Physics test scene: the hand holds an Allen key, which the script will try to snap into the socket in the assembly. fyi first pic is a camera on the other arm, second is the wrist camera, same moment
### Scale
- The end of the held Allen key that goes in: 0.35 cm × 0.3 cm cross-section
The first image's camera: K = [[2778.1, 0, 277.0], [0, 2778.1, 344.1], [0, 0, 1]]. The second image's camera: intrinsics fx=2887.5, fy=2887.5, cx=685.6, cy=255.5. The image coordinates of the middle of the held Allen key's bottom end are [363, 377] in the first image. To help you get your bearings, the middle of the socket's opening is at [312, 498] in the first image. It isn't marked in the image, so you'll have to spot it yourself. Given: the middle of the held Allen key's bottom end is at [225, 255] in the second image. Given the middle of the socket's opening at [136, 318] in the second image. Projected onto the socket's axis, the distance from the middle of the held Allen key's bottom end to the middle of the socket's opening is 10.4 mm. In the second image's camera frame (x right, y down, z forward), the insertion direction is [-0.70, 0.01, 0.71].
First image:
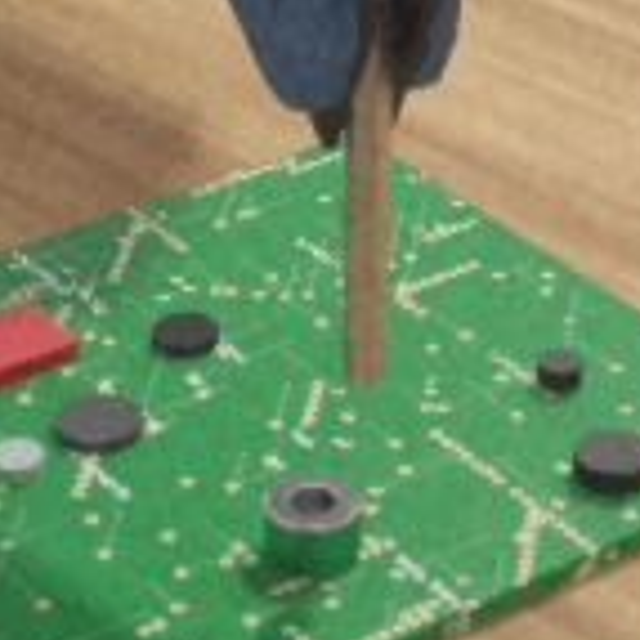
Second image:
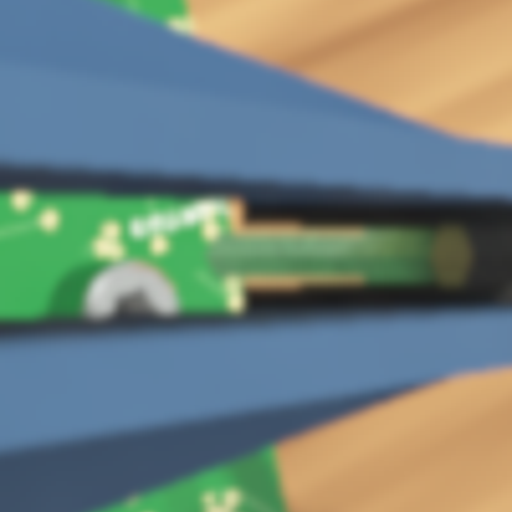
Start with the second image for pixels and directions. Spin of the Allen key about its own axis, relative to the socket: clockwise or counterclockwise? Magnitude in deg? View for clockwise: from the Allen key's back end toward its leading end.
Unclear from this view: probably between 35° clockwise and 6° clockwise. A closer look or another angle would help.

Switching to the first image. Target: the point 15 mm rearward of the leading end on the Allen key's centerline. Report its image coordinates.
[366, 210]

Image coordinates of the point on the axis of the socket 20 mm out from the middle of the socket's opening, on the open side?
[314, 281]

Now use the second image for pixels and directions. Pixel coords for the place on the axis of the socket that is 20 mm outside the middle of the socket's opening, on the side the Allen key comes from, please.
[313, 320]

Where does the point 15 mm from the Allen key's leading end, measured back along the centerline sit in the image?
[366, 255]

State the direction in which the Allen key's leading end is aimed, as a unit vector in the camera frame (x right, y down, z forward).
[-0.71, 0.00, 0.71]

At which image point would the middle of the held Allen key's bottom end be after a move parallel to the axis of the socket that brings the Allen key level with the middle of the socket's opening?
[136, 257]

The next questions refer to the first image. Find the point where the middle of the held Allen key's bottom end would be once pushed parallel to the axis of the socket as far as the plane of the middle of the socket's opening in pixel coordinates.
[361, 487]
